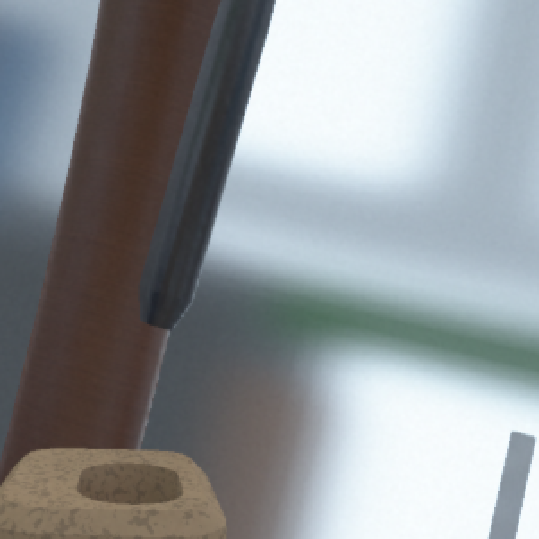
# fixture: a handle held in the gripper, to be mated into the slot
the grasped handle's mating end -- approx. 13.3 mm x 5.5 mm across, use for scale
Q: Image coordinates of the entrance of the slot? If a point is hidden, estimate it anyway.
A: (129, 481)

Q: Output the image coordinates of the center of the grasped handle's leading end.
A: (155, 325)

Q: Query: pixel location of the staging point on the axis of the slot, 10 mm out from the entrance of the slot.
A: (128, 399)

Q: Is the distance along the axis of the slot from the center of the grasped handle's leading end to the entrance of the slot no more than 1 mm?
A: No

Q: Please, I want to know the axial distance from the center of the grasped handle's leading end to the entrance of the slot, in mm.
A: 19.2

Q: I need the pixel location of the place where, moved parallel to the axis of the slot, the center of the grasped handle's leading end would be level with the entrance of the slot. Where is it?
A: (157, 484)

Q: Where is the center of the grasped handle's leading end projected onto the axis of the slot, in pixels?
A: (127, 324)

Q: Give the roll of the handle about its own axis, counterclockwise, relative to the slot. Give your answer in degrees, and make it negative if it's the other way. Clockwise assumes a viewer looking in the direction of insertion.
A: 7

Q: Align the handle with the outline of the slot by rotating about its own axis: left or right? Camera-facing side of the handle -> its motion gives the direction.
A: Left

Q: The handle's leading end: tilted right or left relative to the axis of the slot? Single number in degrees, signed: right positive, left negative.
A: -16
